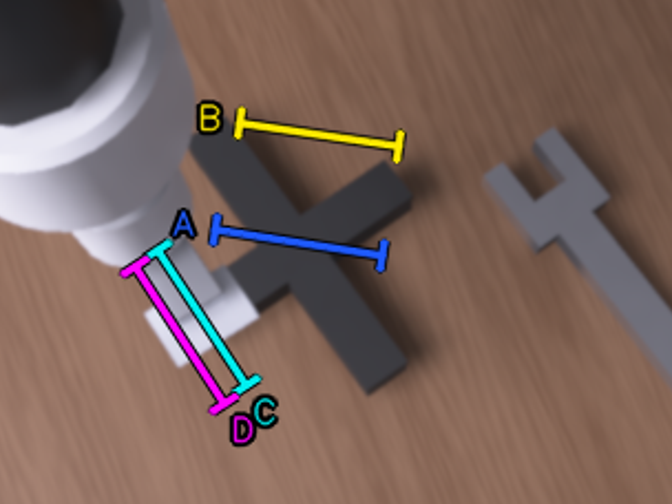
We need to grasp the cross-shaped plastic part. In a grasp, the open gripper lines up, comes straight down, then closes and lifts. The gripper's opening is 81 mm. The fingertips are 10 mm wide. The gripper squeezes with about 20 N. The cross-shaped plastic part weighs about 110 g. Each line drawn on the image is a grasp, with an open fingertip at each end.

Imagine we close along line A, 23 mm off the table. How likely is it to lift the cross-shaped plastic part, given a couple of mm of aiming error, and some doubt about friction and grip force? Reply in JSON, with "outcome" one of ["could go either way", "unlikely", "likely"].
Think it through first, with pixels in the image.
Open fingertips: [215, 229] and [382, 255]
Way in: clear.
Between the pads: nothing. They close 3 mm short of it.
Answer: {"outcome": "unlikely"}
